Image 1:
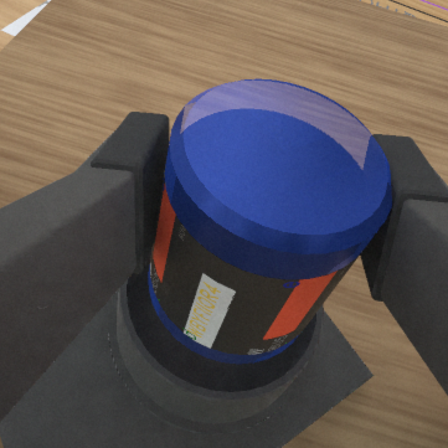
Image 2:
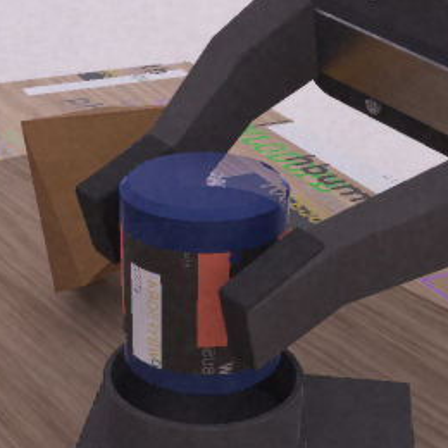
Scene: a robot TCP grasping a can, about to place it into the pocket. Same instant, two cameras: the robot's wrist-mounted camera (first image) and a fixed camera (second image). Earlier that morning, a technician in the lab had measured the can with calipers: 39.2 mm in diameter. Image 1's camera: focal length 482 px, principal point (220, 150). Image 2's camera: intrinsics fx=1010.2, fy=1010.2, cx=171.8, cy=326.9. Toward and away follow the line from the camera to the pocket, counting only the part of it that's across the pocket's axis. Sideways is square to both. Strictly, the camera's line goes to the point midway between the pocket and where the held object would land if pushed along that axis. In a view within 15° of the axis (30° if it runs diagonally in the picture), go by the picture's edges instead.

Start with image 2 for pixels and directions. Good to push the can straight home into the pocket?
Yes. It's lined up and straight, so push it straight in.
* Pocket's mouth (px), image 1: (224, 288)
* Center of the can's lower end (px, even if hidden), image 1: (230, 282)
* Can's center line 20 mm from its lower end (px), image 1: (249, 236)
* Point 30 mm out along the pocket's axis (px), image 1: (253, 219)
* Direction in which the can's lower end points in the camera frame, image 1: [-0.19, 0.68, 0.71]
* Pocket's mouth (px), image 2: (203, 371)
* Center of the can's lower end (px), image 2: (202, 357)
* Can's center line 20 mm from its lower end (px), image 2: (203, 287)
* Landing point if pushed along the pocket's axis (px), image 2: (201, 369)
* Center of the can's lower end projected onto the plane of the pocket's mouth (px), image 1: (226, 289)
